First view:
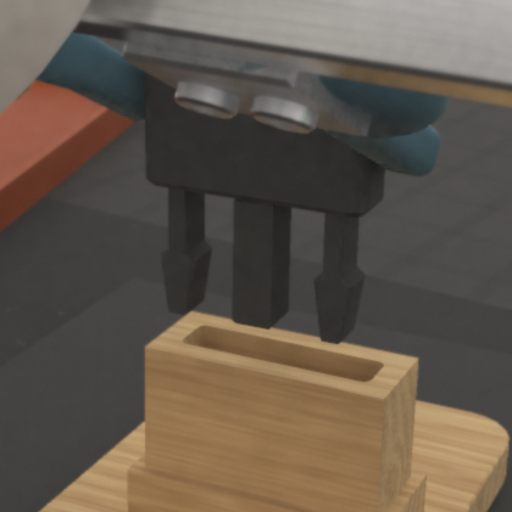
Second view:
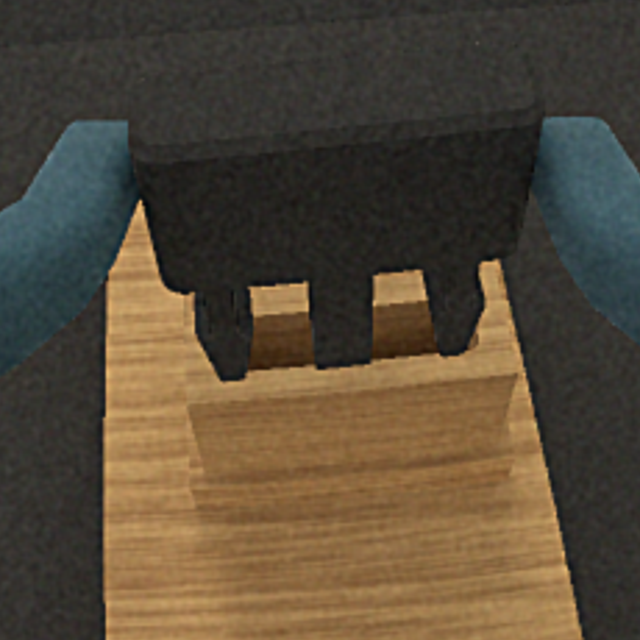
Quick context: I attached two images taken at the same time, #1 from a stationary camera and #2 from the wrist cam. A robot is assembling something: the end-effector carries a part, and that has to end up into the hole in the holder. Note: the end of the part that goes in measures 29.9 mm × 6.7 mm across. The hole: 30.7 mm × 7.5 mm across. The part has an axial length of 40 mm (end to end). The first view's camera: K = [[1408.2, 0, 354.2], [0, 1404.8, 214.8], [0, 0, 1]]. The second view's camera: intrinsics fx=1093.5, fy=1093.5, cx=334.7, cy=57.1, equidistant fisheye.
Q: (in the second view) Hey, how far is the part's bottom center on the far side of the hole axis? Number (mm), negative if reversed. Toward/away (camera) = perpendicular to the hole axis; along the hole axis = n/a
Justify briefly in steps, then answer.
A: The second view: bottom at (340, 343), hole at (346, 335)
The first view: bottom at (260, 319), hole at (281, 352)
Let g be the gap along the axis, d the offset away from the second view's camera, and s the offset to the right in the second view
s ≈ -0.8 mm
In the second view it looks -0.9 mm out along the axis: 0.5 g + 0.86 d + 0.01 s = -0.9
In the first view it looks 4.7 mm out along the axis: 0.9 g + 0.37 d - 0.21 s = 4.7
Solving: g = 7.2 mm, d = -5.2 mm
Answer: -5.2

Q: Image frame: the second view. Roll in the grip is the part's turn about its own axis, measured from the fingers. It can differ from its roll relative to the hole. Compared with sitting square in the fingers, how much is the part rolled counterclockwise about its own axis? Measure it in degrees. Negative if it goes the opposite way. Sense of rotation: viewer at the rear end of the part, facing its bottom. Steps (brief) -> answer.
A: Across its bottom, its midline runs from (217, 355) to (461, 328)
Square in the fingers, that would run from (217, 343) to (462, 340)
So it's rolled about 7° counterclockwise
Answer: 7

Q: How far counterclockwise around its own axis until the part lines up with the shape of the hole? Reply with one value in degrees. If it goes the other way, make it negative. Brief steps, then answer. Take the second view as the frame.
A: Across its bottom, its midline runs from (217, 355) to (461, 328)
Matched to the hole, that would run from (217, 353) to (461, 330)
So it's rolled about 1° counterclockwise
Answer: -1

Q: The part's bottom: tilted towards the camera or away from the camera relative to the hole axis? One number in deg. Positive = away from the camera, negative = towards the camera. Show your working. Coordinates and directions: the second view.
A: Bottom at (340, 343)
30 mm back along its center line: (337, 172)
If it were straight, that would be at (339, 172)
The difference has a component of 0.3 px towards the camera
At about 8.88 px/mm, that's 0.3 / 8.88 = 0.0 mm
Its rear end leans asin(0.0 / 30) = 0° that way
Answer: 0
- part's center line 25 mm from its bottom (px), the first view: (263, 155)
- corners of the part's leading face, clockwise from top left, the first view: (166, 311), (187, 295), (355, 327), (338, 344)
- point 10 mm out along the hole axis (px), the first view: (283, 291)
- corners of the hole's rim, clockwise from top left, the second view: (215, 318), (470, 295), (481, 348), (217, 373)
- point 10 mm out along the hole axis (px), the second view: (347, 289)
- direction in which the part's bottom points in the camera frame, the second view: [0.01, 0.70, 0.71]
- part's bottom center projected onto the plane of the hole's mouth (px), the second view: (340, 374)
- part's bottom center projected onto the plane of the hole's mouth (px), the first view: (259, 364)
